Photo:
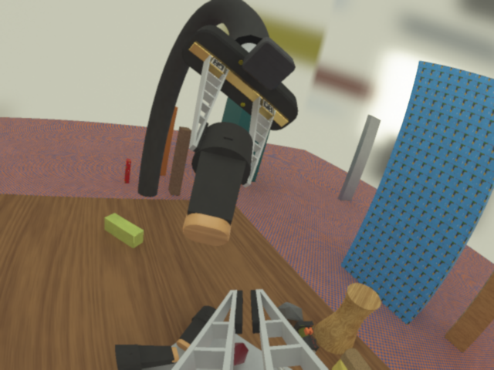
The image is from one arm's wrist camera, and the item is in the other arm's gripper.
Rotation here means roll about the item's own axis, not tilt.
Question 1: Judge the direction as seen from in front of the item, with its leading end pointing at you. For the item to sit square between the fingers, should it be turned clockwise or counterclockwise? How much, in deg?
clockwise, 28.6 deg
